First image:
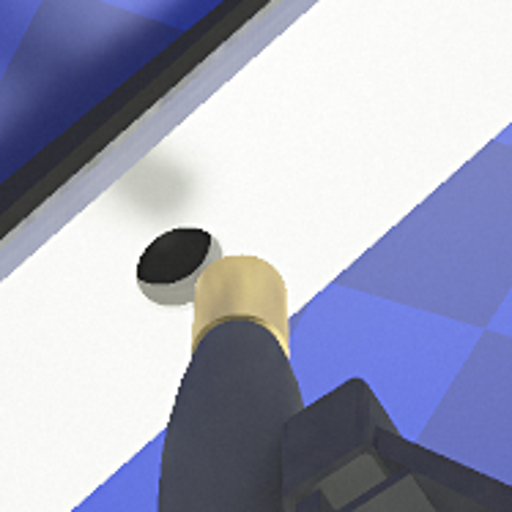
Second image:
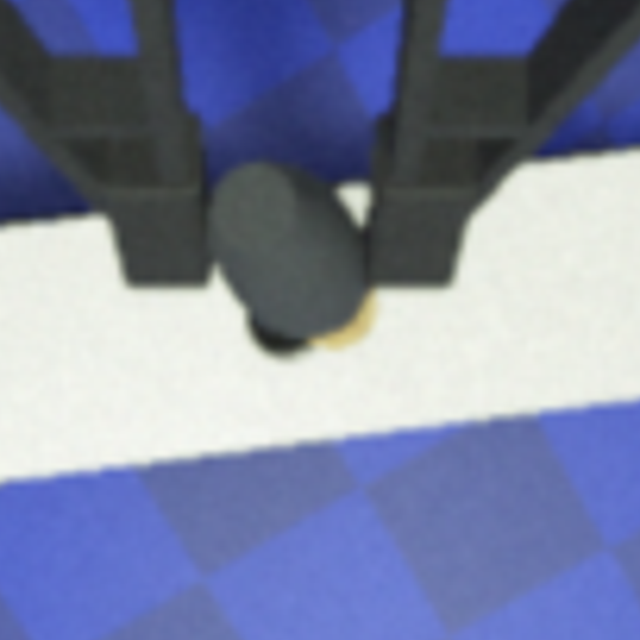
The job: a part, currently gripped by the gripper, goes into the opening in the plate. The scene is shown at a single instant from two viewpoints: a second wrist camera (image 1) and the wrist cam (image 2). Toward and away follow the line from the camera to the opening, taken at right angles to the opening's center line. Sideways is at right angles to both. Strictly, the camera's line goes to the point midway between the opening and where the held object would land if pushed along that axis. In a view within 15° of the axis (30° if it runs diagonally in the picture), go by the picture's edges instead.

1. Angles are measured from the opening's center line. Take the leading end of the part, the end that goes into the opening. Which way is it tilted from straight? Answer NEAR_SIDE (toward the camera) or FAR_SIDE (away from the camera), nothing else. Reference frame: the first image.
FAR_SIDE

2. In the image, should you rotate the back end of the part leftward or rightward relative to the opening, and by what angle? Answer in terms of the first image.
Rightward, 15°

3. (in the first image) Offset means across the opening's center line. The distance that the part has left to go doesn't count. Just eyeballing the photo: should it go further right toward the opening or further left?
It should go further left.

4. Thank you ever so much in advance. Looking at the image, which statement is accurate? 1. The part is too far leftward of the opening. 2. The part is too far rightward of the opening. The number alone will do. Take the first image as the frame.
2

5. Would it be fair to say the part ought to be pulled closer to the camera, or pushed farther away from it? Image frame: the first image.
pushed
